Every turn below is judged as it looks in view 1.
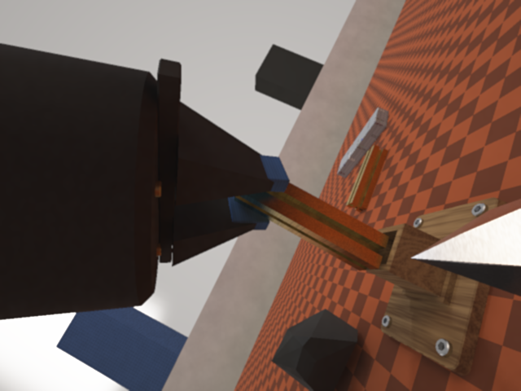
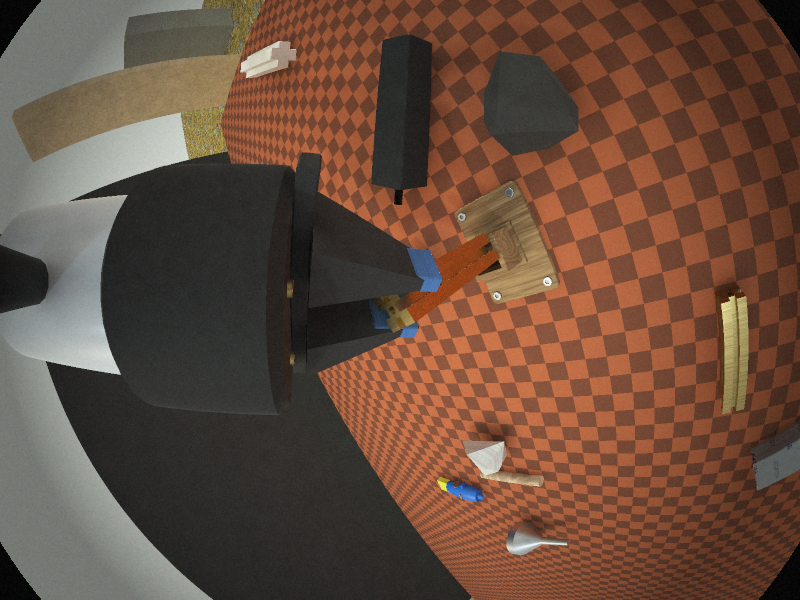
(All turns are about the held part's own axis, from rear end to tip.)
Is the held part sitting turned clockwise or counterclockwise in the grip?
Clockwise
